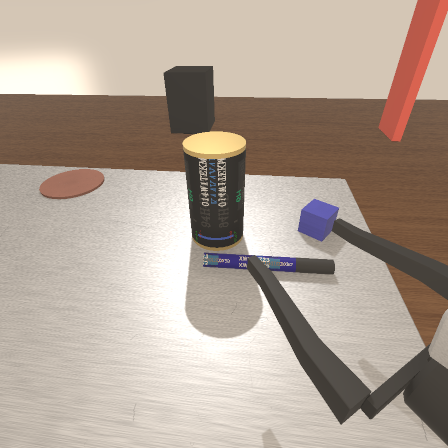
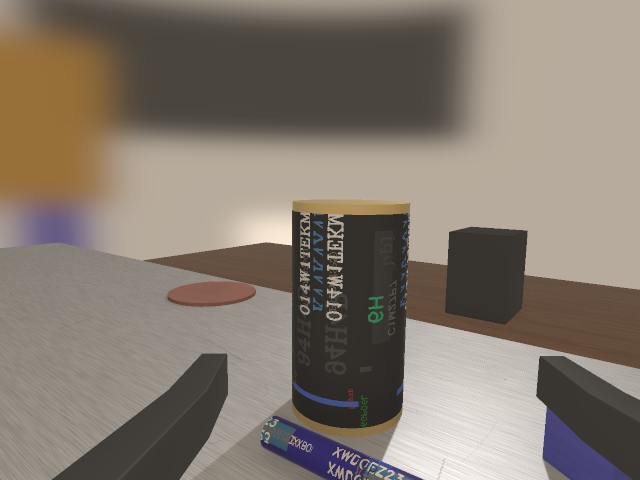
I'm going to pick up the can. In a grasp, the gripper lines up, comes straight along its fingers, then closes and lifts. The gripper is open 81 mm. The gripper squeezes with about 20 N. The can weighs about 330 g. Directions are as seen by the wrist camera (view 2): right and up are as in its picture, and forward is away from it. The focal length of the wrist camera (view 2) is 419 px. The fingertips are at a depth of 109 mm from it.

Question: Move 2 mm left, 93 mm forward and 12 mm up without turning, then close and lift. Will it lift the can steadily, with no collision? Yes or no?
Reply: No
